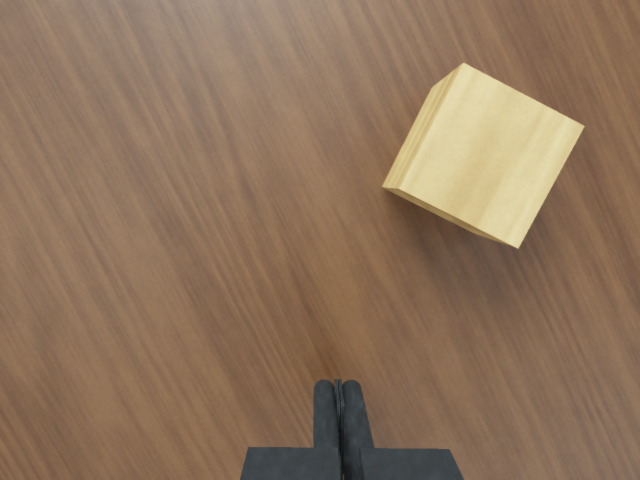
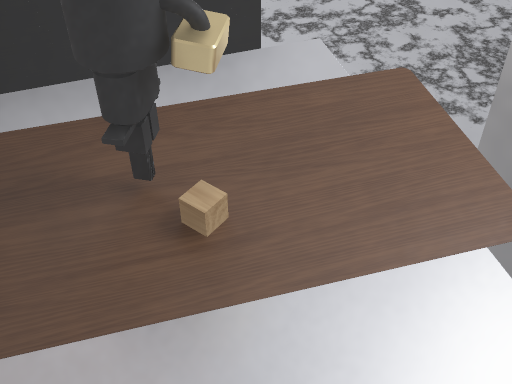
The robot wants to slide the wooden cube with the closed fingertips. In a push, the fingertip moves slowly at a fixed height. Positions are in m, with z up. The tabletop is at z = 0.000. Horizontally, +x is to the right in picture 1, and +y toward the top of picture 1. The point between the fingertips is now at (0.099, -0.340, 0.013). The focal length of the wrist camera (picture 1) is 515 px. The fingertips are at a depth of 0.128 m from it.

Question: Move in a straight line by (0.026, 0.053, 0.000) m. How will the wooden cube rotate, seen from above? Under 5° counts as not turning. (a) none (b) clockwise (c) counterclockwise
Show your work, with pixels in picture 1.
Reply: The push goes from (337, 413) to (449, 199).
In picture 1, it goes mostly up.
The center of mass is at (470, 160).
The push's line passes through the center of mass.
Pushing up, through the center of mass, slides it with almost no turn.
Answer: a
